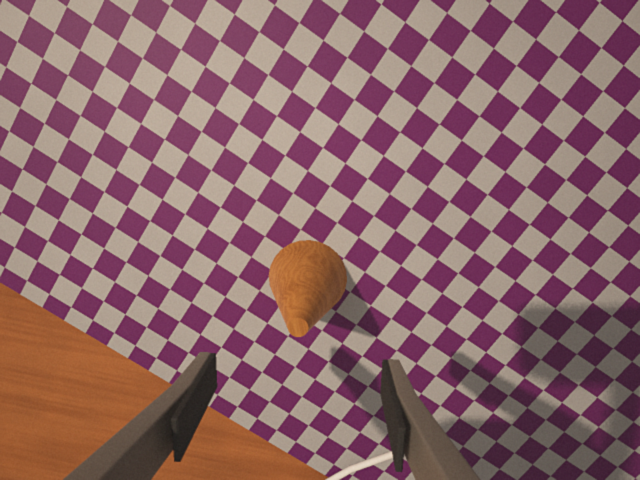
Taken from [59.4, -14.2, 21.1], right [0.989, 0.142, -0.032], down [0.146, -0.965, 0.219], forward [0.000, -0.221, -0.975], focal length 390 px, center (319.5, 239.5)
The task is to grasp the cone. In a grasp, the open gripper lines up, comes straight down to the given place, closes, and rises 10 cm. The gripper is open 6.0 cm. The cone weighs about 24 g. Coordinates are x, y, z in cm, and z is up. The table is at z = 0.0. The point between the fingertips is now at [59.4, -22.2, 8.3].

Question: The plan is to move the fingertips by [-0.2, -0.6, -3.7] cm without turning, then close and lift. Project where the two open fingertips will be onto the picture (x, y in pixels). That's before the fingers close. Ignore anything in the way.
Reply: [234, 336] and [364, 341]

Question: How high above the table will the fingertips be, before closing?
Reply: 4.6 cm

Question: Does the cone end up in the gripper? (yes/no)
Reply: no
